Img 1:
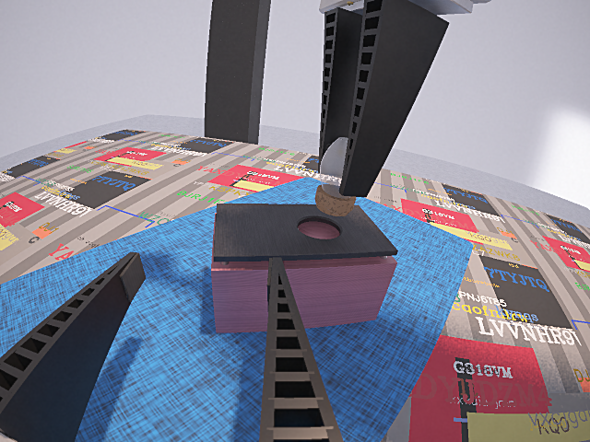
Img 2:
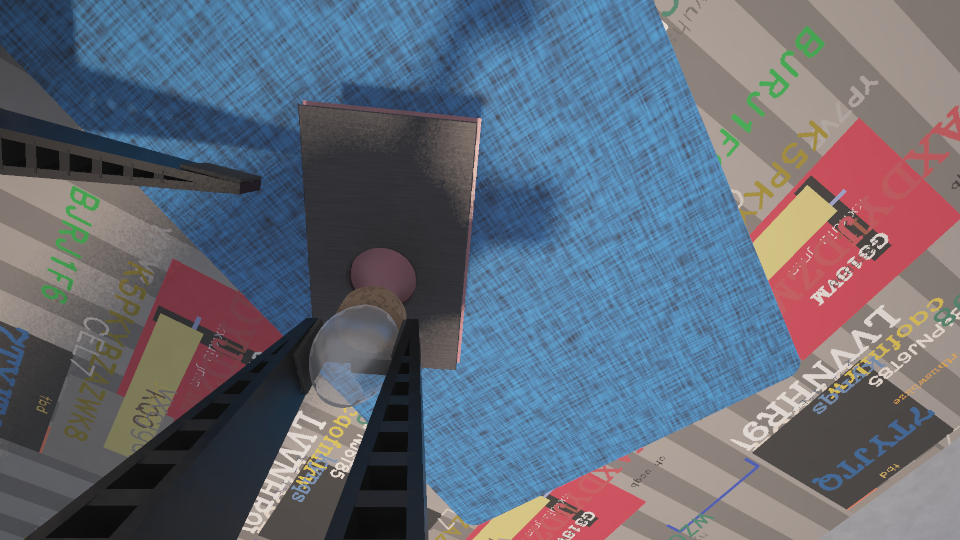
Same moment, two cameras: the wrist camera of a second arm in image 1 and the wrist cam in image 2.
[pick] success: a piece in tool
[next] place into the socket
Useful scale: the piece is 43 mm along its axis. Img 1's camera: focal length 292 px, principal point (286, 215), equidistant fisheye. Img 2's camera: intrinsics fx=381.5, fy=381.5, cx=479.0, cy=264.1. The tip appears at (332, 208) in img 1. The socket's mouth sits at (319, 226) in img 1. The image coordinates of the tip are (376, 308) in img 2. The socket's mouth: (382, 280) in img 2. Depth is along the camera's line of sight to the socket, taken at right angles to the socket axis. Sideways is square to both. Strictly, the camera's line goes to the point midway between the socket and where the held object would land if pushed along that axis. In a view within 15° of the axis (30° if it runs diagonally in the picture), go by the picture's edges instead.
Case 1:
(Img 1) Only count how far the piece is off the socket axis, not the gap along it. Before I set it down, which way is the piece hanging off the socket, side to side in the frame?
Right

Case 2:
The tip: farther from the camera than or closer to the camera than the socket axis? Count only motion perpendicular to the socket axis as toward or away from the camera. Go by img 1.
Farther

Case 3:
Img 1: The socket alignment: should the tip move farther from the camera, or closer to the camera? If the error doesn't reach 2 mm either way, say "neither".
Closer

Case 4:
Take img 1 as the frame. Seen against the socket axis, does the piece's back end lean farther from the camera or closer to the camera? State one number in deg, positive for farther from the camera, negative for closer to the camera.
1

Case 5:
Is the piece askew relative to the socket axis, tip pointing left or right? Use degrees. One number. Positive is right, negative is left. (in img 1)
-5
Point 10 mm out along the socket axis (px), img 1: (321, 212)
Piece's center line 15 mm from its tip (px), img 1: (338, 186)
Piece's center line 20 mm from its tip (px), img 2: (362, 340)
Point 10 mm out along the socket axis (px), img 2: (376, 290)
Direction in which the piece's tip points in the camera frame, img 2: [0.00, -0.43, 0.90]
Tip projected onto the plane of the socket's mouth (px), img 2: (383, 295)
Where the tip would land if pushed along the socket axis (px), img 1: (329, 226)

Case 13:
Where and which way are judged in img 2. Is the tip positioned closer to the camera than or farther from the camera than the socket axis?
Farther

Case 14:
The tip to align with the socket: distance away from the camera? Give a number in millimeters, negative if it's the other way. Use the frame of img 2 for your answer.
-5.7
